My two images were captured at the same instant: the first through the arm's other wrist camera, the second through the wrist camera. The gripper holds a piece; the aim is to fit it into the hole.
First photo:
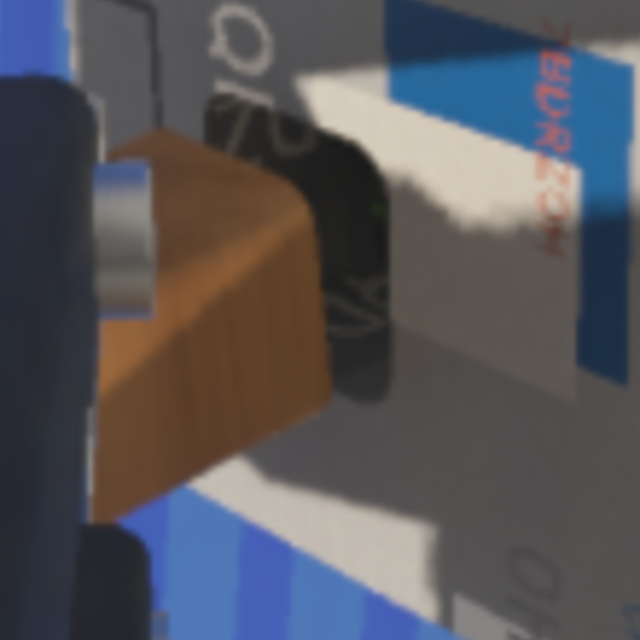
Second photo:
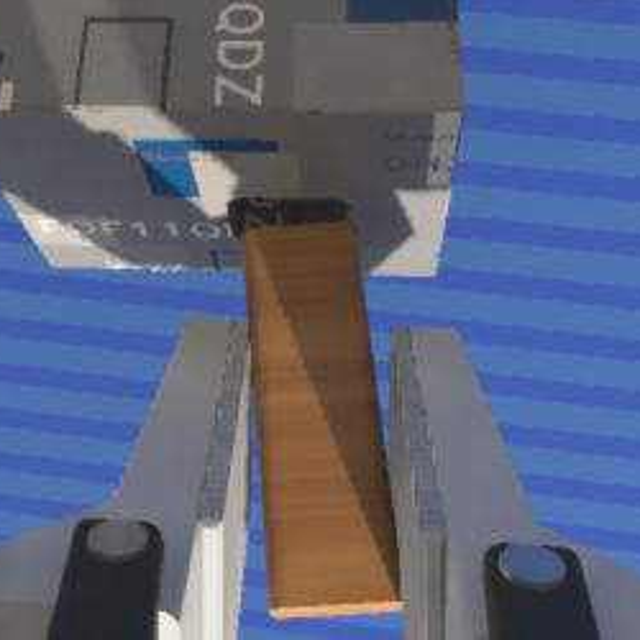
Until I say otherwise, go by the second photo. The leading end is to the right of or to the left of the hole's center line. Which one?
right

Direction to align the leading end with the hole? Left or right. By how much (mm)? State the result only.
1 mm left

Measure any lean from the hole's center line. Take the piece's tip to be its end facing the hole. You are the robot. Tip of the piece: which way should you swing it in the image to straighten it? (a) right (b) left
a

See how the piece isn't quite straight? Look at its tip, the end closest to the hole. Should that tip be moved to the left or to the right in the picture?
Right

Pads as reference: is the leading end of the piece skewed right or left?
left

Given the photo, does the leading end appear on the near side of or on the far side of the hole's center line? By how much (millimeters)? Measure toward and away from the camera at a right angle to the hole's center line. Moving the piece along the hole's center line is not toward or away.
2 mm to the far side

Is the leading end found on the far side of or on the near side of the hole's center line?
far side
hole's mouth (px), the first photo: (295, 247)
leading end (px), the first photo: (239, 268)
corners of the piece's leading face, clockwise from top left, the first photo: (144, 117), (310, 191), (335, 422), (175, 336)
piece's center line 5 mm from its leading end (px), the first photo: (165, 304)
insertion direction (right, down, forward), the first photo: [0.78, -0.29, 0.55]
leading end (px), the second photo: (299, 244)
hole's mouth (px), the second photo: (289, 221)
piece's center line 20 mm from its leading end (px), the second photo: (317, 417)
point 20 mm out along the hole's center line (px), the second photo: (286, 392)
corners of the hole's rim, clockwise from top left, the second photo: (223, 197), (350, 199), (350, 243), (234, 241)
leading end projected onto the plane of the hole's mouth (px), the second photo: (299, 227)
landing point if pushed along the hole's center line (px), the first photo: (270, 256)
